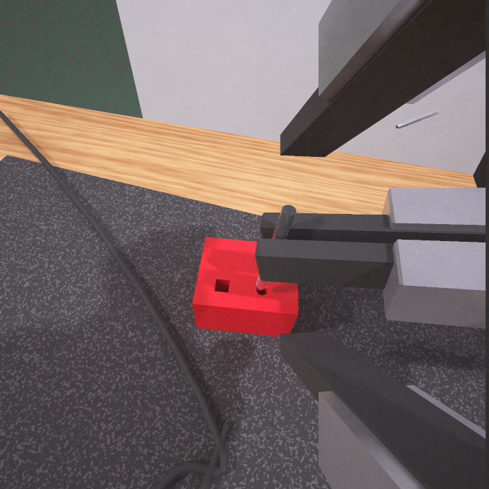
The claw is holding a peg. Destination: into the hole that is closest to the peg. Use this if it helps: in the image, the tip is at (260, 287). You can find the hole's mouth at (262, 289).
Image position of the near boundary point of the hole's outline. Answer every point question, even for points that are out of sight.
(261, 294)

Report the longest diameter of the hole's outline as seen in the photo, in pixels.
11 px

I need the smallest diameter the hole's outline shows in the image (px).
10 px

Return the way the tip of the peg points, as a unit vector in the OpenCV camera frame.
[-0.14, 0.58, 0.80]

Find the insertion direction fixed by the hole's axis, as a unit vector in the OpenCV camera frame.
[-0.05, 0.59, 0.81]

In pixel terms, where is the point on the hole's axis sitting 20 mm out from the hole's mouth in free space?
(266, 269)

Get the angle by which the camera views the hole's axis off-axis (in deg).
29°

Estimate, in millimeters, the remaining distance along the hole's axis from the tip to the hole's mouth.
6 mm

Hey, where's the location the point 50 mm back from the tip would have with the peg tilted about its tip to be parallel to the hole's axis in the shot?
(271, 223)

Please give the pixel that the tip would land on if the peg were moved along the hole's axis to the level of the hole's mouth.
(259, 293)

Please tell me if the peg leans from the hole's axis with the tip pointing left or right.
left

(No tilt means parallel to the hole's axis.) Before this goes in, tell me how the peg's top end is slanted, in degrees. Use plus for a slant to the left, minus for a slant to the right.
-5°

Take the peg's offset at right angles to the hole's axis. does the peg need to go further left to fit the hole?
no

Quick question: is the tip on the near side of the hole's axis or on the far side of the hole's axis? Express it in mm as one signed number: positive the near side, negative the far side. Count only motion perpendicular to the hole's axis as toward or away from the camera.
3

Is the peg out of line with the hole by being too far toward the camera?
Yes
